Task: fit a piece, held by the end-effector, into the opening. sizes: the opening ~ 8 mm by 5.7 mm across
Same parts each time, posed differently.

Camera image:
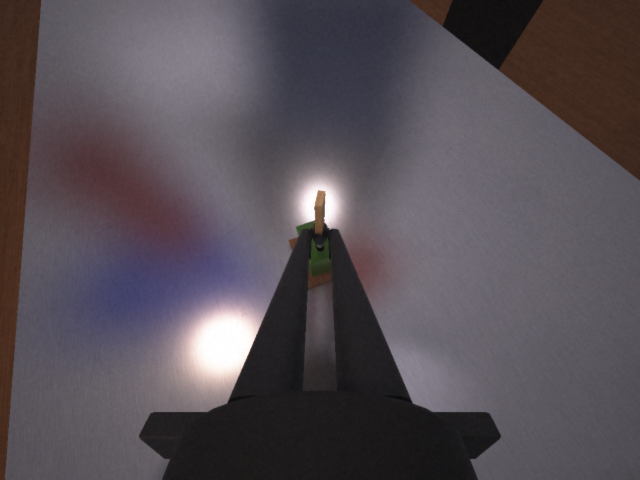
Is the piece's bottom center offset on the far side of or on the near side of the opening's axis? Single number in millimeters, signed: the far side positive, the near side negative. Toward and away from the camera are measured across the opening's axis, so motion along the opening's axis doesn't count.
0
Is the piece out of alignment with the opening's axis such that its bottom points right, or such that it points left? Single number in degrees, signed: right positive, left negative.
0
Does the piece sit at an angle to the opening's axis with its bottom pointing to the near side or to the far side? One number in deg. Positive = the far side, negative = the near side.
0
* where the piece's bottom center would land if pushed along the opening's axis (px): [320, 246]
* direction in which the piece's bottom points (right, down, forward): [0.00, 0.42, 0.91]
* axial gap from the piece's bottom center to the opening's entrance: 5 mm

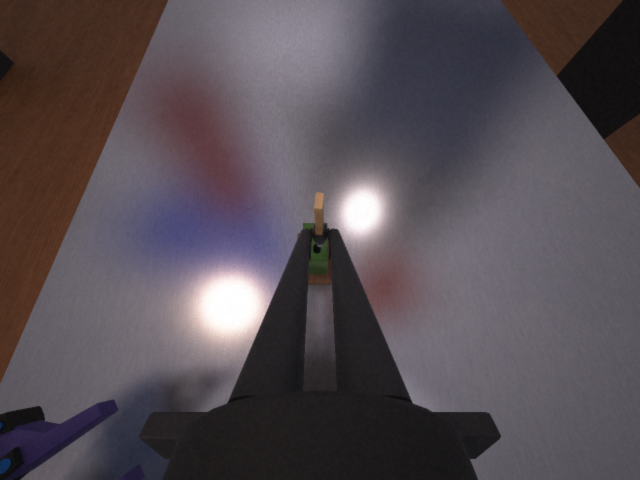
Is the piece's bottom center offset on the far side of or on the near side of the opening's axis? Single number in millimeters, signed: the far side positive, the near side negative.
0
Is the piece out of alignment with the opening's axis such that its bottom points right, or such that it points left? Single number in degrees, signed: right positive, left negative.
1
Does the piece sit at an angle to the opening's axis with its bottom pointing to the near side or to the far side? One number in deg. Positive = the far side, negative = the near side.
2
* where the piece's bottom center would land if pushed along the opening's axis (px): [320, 248]
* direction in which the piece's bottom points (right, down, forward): [0.01, 0.39, 0.92]
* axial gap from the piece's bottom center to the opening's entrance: 11 mm

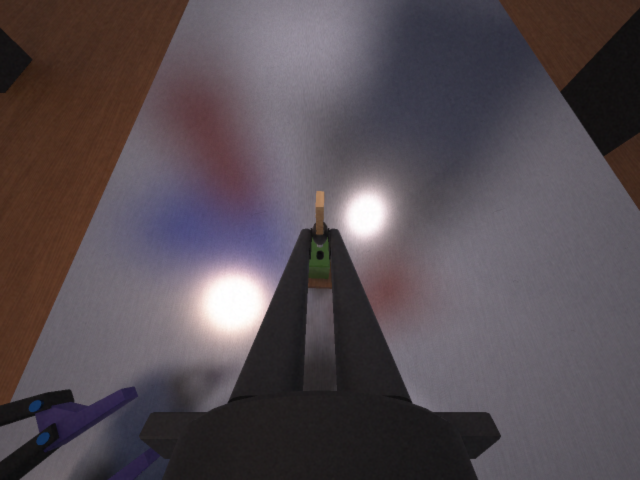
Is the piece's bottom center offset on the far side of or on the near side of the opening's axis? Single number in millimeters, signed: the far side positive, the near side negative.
0
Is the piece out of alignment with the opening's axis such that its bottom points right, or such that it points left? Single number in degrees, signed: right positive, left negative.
0
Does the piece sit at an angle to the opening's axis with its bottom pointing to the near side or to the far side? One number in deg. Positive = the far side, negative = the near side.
0
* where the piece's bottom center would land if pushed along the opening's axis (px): [320, 255]
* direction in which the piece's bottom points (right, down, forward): [0.00, 0.41, 0.91]
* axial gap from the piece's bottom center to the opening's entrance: 25 mm

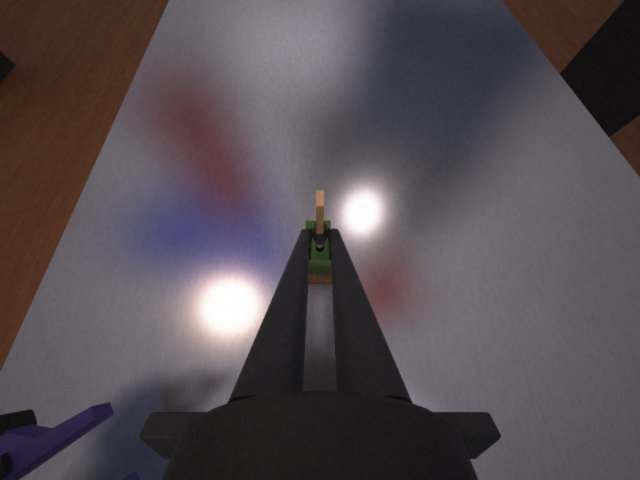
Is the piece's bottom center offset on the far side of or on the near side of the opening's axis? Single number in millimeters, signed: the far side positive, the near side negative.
0
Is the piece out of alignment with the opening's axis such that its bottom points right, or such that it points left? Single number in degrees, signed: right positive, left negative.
0
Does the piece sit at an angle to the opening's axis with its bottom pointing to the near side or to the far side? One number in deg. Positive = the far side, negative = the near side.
0
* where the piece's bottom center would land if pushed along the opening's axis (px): [320, 246]
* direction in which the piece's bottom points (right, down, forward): [0.00, 0.42, 0.91]
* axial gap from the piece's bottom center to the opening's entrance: 6 mm

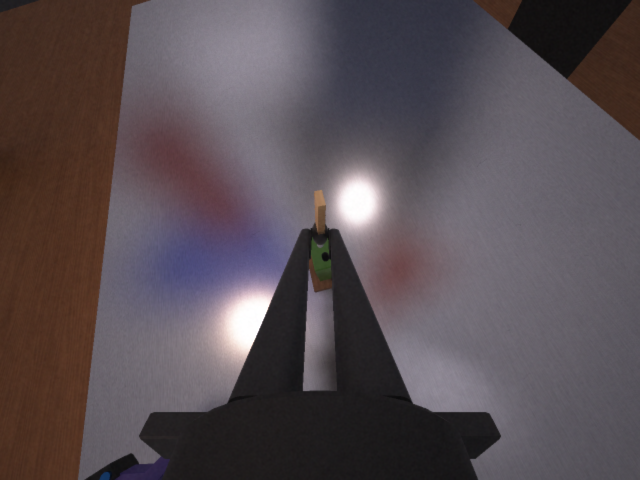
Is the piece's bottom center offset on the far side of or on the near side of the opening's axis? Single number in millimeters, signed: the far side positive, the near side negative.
1
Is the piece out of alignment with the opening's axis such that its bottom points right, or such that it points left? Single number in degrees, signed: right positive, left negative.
-7
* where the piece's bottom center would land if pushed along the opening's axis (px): [324, 256]
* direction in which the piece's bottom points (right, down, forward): [0.00, 0.42, 0.91]
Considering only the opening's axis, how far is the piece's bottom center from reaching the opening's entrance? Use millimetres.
Unclear from this far: probably 24 to 46 mm. A closer look would settle it.

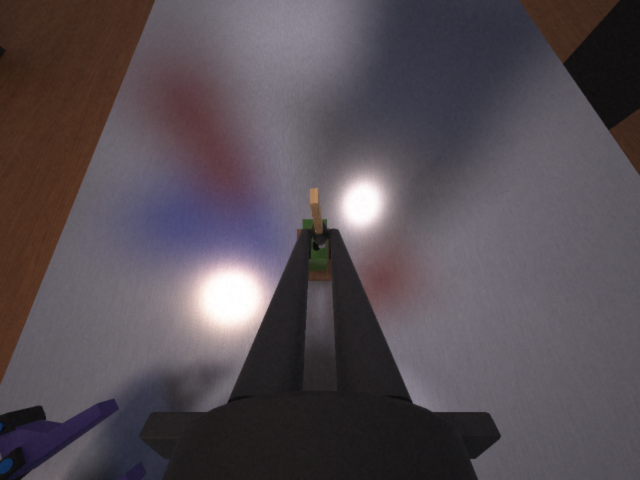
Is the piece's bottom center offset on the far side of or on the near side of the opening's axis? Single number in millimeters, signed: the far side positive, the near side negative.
-2
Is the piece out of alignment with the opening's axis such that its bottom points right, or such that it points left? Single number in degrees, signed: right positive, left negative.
4
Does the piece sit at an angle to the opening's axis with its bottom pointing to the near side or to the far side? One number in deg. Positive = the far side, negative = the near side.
-5
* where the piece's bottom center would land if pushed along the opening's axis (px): [321, 248]
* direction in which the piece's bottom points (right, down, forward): [0.08, 0.45, 0.89]
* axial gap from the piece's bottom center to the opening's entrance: 8 mm

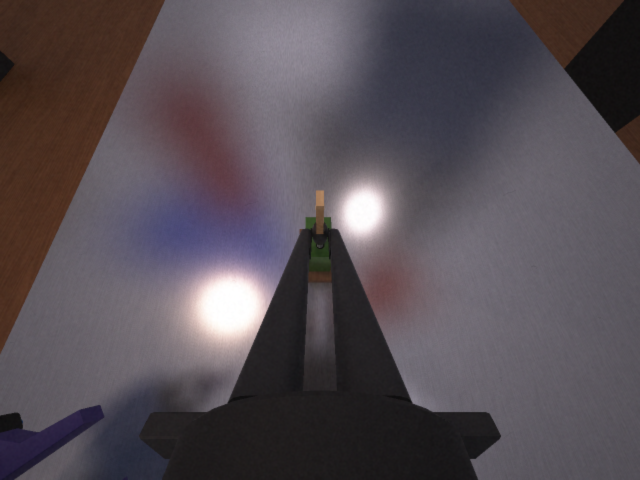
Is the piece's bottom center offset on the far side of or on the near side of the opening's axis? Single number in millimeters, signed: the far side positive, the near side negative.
0
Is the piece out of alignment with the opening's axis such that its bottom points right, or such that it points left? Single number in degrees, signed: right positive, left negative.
0
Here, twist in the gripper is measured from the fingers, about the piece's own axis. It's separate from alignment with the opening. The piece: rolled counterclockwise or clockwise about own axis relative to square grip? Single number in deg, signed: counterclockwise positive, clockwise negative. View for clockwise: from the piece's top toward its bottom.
0
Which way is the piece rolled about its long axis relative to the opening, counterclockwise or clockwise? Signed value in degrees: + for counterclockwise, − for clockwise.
0
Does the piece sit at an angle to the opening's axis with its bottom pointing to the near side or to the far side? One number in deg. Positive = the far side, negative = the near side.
0
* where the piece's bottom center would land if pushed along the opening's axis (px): [320, 243]
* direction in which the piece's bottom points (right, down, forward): [0.00, 0.42, 0.91]
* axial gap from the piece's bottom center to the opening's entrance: 0 mm

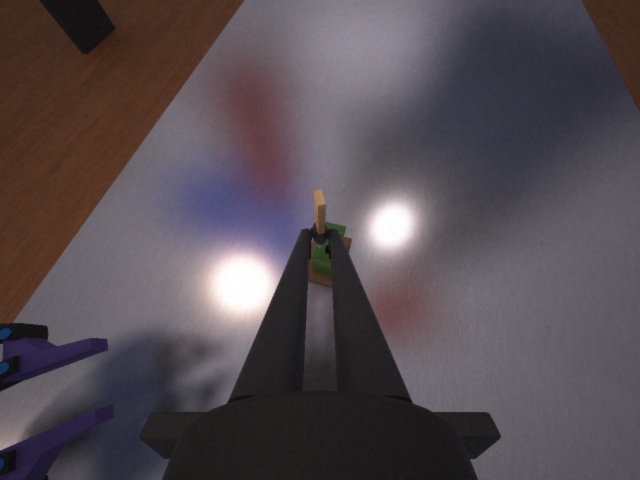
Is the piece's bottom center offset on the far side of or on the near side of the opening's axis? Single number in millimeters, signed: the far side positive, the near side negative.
1
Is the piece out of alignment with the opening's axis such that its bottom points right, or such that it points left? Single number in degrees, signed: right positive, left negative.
0
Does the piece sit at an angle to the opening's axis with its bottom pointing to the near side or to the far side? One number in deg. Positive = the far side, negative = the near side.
-1
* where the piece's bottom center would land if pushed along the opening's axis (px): [320, 248]
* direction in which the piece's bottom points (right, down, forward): [0.00, 0.43, 0.90]
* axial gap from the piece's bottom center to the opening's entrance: 8 mm
